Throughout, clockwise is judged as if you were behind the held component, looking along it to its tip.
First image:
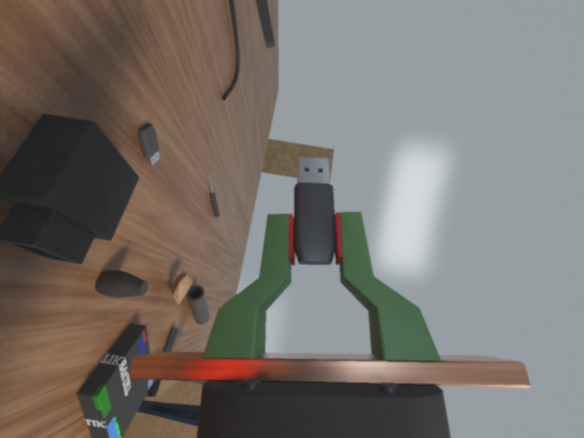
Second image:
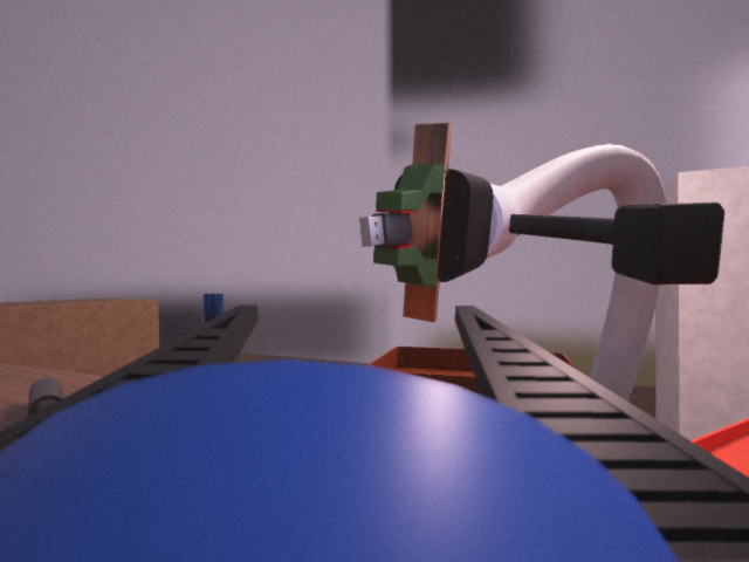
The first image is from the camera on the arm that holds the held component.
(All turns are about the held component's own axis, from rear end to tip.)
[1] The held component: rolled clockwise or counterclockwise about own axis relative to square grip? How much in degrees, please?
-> 10° clockwise
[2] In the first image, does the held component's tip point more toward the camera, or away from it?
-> Away
